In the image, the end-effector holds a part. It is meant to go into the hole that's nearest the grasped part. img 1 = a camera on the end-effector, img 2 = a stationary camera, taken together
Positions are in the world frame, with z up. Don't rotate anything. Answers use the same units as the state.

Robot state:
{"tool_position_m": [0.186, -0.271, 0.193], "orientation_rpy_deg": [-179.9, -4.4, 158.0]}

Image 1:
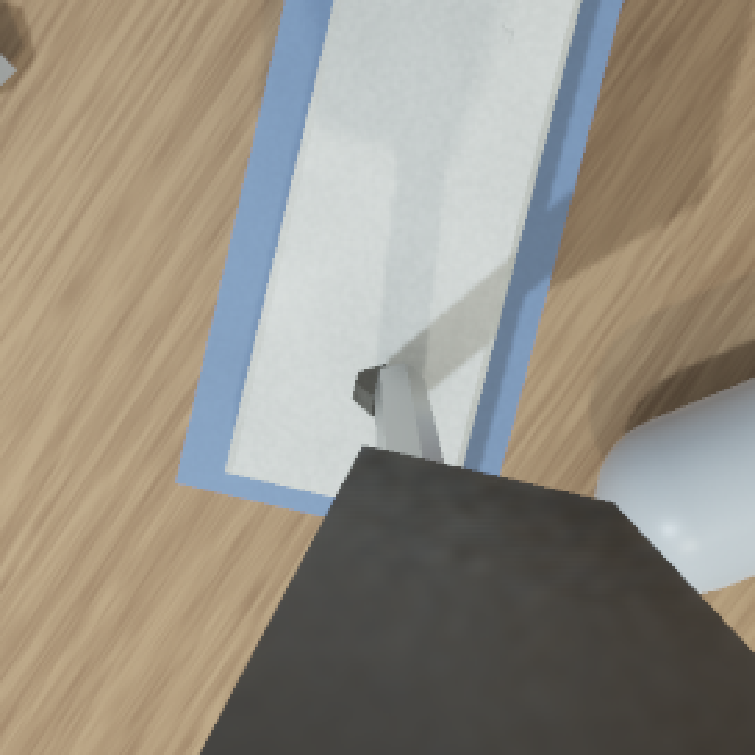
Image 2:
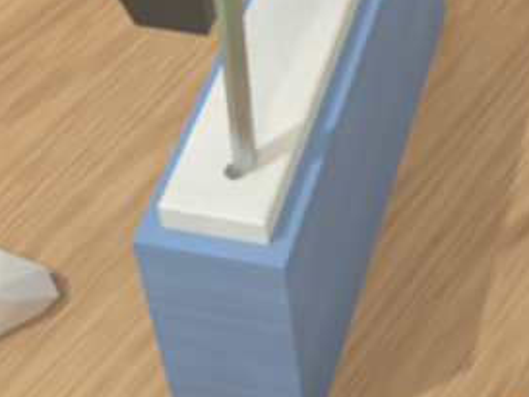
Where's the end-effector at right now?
[0.186, -0.271, 0.193]

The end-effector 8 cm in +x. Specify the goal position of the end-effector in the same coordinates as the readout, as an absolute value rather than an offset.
[0.266, -0.271, 0.193]

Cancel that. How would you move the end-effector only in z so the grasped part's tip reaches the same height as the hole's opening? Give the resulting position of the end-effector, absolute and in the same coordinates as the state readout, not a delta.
[0.186, -0.271, 0.192]
